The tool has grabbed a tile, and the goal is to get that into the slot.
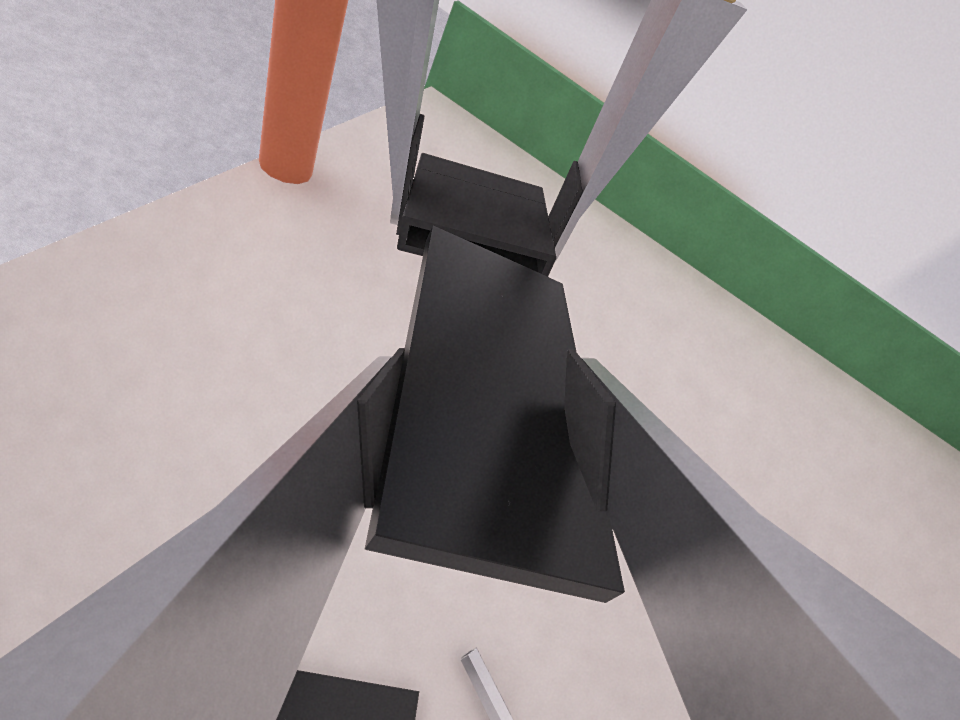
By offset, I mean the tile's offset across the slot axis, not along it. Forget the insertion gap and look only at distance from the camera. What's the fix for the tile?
Move it away from the camera.
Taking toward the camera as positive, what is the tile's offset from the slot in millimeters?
3 mm
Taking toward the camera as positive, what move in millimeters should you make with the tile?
-3 mm
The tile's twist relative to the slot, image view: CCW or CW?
CW
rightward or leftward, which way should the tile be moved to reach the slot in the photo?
leftward
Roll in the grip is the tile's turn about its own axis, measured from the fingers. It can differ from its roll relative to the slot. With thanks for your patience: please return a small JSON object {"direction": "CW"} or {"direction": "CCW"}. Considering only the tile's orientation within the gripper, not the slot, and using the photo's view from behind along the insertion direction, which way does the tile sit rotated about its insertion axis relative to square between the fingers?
{"direction": "CW"}
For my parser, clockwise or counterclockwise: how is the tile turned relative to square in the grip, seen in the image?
clockwise
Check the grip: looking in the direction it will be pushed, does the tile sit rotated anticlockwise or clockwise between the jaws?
It sits rotated clockwise between the jaws.
